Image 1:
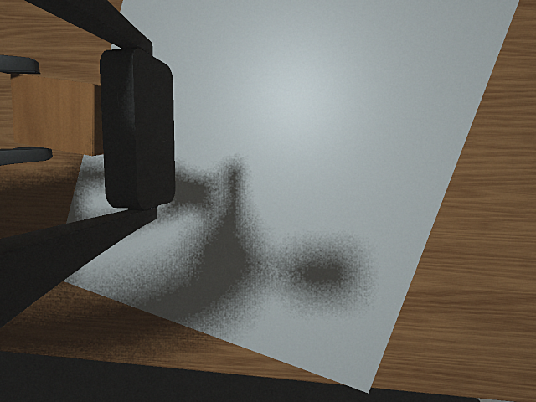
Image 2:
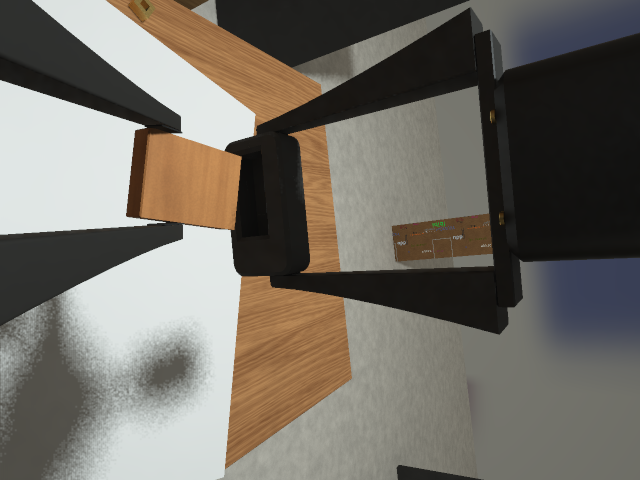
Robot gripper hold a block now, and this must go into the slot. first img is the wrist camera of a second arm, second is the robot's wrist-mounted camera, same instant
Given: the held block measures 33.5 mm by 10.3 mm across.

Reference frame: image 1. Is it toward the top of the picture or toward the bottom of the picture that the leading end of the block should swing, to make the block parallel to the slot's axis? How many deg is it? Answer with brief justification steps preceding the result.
Leading end at (100, 120)
30 mm back along its center line: (47, 112)
If it were straight, that would be at (46, 121)
The difference has a component of 8.8 px toward the top of the picture
At about 2.08 px/mm, that's 8.8 / 2.08 = 4.2 mm
Its rear end leans asin(4.2 / 30) = 8° that way, so its leading end points toward the bottom of the picture
Final answer: 8° up

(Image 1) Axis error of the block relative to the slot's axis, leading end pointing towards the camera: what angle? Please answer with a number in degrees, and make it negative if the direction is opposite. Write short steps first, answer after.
Leading end at (100, 120)
30 mm back along its center line: (47, 112)
If it were straight, that would be at (46, 121)
The difference has a component of 2.4 px further from the camera
At about 1.54 px/mm, that's 2.4 / 1.54 = 1.6 mm
Its rear end leans asin(1.6 / 30) = 3° that way, so its leading end points nearer to the camera
Final answer: 3

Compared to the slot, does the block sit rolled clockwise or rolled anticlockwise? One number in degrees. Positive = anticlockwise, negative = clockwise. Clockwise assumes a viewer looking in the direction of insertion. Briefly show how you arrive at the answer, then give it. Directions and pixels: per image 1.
Across its leading end, its midline runs from (100, 154) to (100, 86)
Matched to the slot, that would run from (97, 154) to (103, 86)
So it's rolled about 7° clockwise
Final answer: -7

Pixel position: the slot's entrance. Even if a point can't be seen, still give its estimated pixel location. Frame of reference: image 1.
(127, 121)

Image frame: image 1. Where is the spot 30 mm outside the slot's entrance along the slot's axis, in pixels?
(72, 121)

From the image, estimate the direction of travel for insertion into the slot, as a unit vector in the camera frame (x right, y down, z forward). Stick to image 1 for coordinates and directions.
[0.99, 0.03, -0.16]

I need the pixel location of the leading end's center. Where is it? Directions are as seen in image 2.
(231, 193)

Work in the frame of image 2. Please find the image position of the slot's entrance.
(248, 194)

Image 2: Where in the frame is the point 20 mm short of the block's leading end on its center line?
(195, 185)

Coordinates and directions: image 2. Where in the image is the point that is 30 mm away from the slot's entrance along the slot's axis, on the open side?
(200, 192)

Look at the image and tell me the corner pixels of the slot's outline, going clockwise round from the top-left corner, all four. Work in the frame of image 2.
(231, 156), (258, 149), (266, 235), (239, 237)

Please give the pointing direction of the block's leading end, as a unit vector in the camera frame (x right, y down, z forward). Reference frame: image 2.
[0.59, 0.08, 0.80]

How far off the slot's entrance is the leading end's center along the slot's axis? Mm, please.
13.3 mm

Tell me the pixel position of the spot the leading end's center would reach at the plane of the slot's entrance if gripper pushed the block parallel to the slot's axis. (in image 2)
(250, 194)

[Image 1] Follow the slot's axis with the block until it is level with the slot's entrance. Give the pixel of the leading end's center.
(125, 120)
